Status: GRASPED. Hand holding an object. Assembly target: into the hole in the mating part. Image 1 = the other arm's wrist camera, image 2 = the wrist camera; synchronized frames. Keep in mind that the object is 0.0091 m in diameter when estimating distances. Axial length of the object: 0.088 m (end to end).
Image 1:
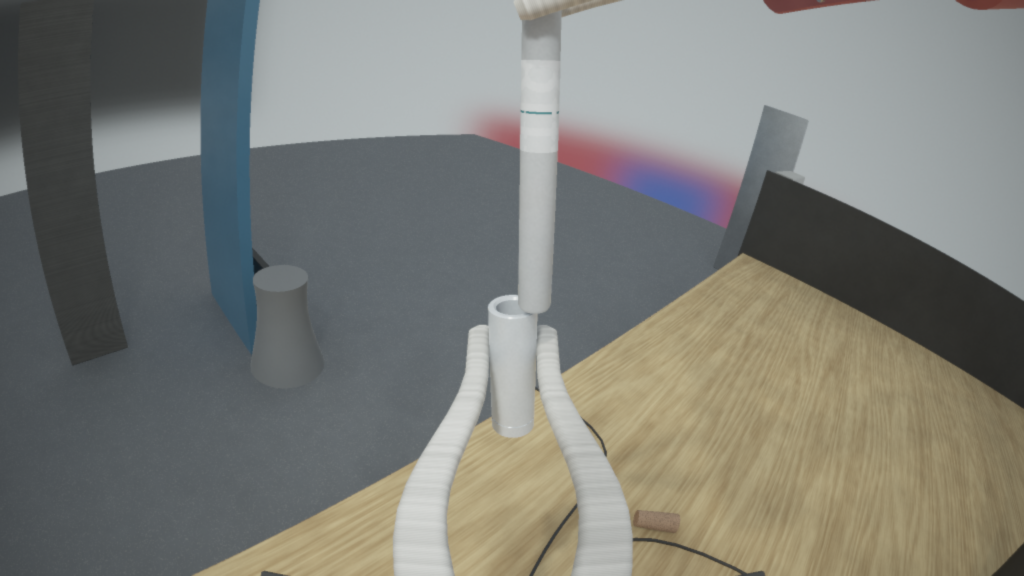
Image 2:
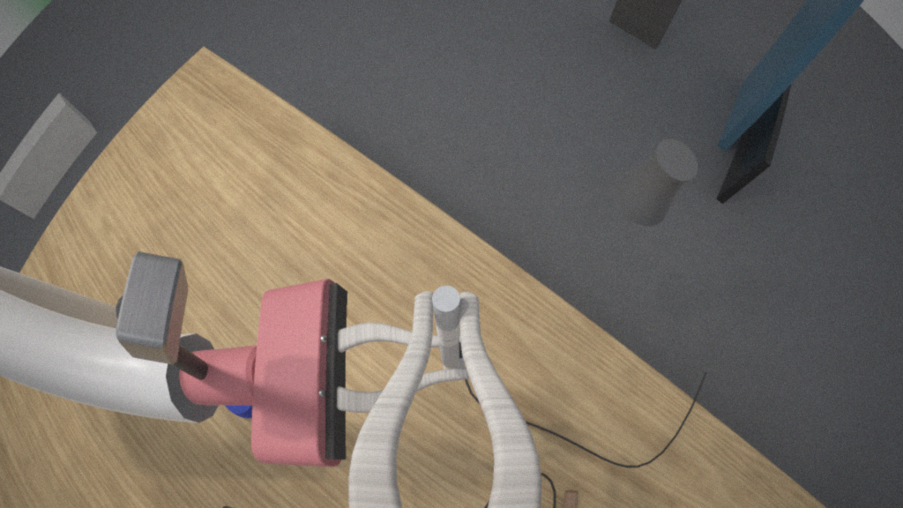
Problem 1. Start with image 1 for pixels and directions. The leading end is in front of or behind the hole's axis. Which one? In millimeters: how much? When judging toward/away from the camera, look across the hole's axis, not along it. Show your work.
Image 1: leading end at (534, 306), hole at (512, 305)
Image 2: leading end at (450, 360), hole at (456, 349)
Let g be the gap along the axis, d the offset away from image 1's camera, and s the offset to the right in image 1
s ≈ 6.1 mm
In image 1 it looks -0.2 mm out along the axis: 0.88 g + 0.47 d - 0.01 s = -0.2
In image 2 it looks -2.8 mm across the axis (right is positive): 0.99 d + 0.14 s = -2.8
Solving: g = 1.8 mm, d = -3.7 mm
Answer: In front, 3.7 mm
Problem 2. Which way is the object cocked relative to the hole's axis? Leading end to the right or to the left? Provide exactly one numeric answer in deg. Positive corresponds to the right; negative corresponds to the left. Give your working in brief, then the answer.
Leading end at (534, 306)
50 mm back along its center line: (539, 124)
If it were straight, that would be at (537, 123)
The difference has a component of 2.0 px to the right
At about 4.14 px/mm, that's 2.0 / 4.14 = 0.5 mm
Its back end leans asin(0.5 / 50) = 1° that way, so its leading end points to the left
Answer: -1
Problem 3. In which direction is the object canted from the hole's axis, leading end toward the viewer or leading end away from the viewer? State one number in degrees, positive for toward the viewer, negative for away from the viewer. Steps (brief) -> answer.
If it were straight, the object would be seen about 62° from end-on
It's seen about 60° from end-on
Its back end leans 62 - 60 = 2° toward the viewer, so its leading end points away from the viewer
Answer: -2
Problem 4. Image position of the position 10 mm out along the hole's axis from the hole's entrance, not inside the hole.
(512, 273)
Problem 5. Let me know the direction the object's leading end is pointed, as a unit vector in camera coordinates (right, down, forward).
[-0.01, 0.88, 0.48]
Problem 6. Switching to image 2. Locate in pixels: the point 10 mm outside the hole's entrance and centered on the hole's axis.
(457, 344)
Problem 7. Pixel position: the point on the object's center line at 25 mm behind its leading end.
(449, 347)
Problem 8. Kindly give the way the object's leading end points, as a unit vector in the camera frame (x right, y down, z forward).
[0.01, 0.45, 0.89]
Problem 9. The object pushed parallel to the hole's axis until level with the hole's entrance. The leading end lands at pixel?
(450, 360)
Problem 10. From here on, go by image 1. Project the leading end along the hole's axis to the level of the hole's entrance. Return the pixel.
(534, 311)
